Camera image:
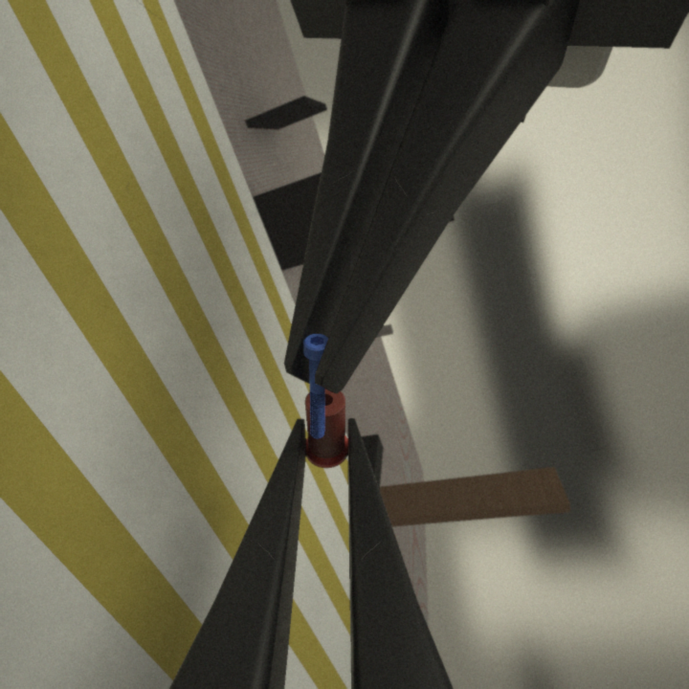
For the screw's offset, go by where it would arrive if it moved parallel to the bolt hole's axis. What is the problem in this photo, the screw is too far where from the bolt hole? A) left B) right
A
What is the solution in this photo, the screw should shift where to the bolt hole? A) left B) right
B
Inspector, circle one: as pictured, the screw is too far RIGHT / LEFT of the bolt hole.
Left
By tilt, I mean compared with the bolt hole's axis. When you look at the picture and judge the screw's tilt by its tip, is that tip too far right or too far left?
The tip is too far left.
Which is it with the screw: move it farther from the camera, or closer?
Move it farther from the camera, 12.6 mm.
